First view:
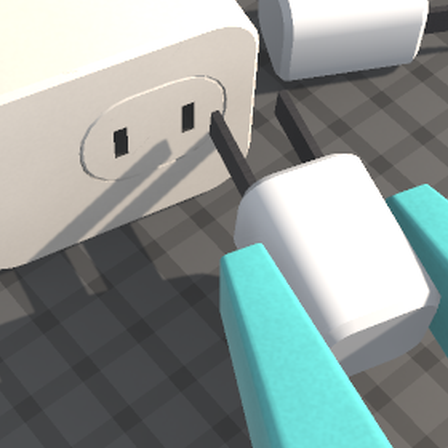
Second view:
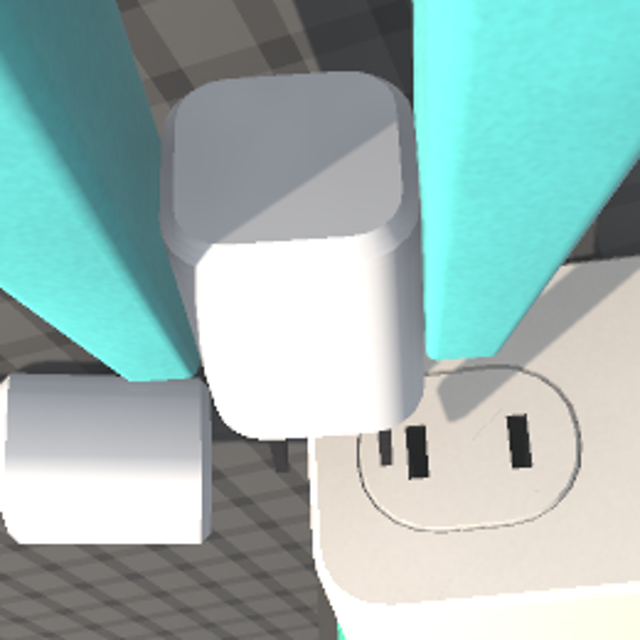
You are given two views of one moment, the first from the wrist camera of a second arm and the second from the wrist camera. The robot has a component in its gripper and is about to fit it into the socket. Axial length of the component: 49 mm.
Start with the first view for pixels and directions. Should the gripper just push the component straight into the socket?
No. Swing the component's back end 5° right and 2° toward the camera, pivoting on its tip. Shift the component 15 mm left and 6 mm toward the camera. Then push it straight in.

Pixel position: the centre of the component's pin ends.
(246, 110)

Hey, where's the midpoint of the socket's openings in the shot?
(154, 130)

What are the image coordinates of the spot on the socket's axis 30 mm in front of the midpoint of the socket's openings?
(236, 263)

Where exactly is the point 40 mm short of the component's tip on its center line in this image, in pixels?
(350, 300)

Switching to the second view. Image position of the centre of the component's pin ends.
(334, 448)

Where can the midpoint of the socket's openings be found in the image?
(468, 446)

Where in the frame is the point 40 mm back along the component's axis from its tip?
(297, 223)

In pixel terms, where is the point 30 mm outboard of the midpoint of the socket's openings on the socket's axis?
(457, 310)

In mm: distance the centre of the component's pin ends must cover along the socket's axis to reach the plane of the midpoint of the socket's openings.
3 mm

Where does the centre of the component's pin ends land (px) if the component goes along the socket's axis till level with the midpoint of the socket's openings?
(337, 458)

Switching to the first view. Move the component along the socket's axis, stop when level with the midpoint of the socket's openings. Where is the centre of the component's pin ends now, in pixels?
(238, 99)

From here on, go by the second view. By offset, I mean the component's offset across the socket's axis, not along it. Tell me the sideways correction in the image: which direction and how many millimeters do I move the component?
Right, 16 mm

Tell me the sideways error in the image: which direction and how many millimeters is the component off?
Left, 16 mm

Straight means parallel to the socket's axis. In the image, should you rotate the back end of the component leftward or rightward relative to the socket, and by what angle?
Leftward, 4°
